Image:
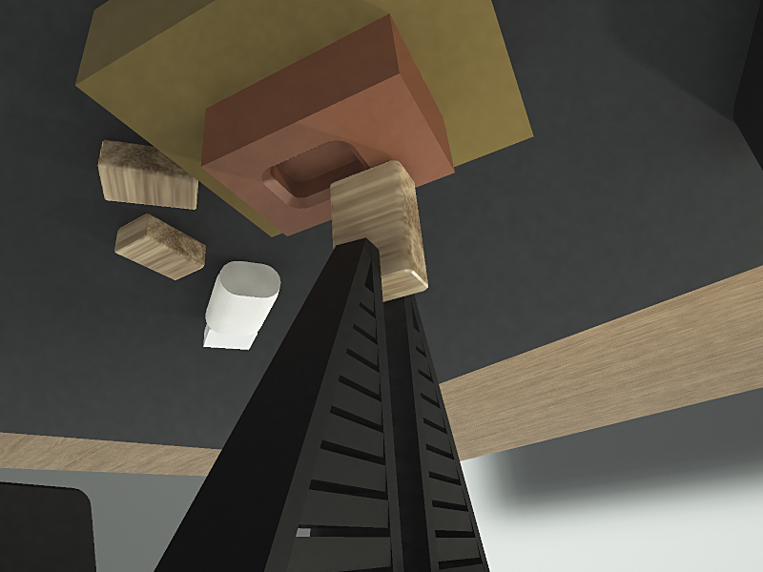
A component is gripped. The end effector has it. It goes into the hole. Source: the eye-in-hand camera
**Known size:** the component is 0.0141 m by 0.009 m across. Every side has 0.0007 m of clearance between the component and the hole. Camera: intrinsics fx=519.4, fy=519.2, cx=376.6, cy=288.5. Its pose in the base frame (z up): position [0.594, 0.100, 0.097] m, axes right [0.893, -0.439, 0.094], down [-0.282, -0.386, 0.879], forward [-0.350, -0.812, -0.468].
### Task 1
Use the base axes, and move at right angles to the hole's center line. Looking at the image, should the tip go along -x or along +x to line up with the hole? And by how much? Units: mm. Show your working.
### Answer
Move right ≈ -9.8 mm, along [0.90, -0.44, 0.00]
Move to the far side ≈ -2.4 mm, along [-0.44, -0.90, 0.00]
x: -9.8 × 0.9 + -2.4 × -0.44 = -7.8 mm
Final answer: 7.8 mm -x

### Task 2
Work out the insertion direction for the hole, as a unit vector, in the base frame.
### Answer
[0.00, 0.00, -1.00]

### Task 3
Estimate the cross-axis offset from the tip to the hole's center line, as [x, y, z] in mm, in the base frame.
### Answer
[-7.8, 6.4, 0.0]

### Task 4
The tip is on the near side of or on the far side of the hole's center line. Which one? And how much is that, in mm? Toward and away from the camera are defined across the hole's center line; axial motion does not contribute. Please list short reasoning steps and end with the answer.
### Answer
Tip at [372, 183], hole at [318, 177]
Gap along the axis ≈ 0.5 mm
Pushed straight in, it lands at [372, 181]
Its miss has a component of 8.5 px to the far side
Scale that way ≈ 3.58 px/mm
Offset = 8.5 / 3.58 = 2.4 mm
Final answer: 2.4 mm to the far side

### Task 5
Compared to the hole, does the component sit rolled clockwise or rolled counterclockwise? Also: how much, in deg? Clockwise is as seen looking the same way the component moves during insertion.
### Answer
0°

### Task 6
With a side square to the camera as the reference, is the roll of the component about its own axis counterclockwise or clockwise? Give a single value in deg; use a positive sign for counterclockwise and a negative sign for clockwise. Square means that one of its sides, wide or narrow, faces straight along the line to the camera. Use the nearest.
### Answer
23

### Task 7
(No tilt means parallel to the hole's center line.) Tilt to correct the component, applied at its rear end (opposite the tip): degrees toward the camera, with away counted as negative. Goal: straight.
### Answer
3°

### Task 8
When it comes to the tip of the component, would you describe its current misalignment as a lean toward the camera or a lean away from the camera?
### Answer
Toward

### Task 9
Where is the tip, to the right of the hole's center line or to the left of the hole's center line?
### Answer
right

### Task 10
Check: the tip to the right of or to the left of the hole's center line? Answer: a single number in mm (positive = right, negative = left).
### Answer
9.8
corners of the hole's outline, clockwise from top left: [265, 176], [340, 143], [369, 178], [298, 206]
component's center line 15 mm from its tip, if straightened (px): [380, 251]
